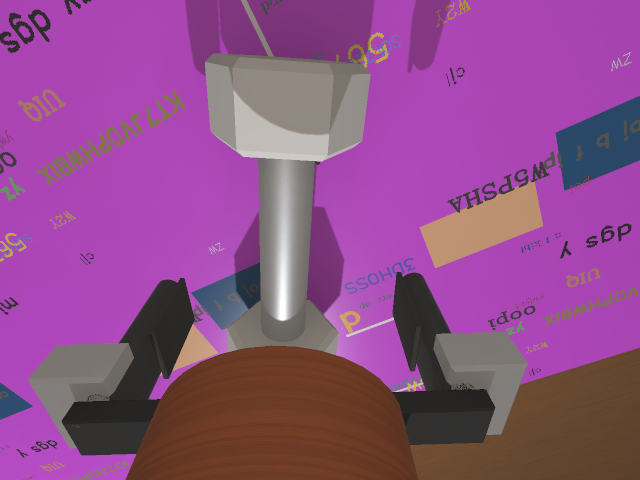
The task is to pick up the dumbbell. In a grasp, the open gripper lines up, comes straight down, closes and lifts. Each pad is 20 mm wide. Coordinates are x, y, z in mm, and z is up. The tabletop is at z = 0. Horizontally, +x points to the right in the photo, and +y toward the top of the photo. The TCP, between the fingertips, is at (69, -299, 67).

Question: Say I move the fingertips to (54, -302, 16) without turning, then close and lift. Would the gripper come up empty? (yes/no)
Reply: no
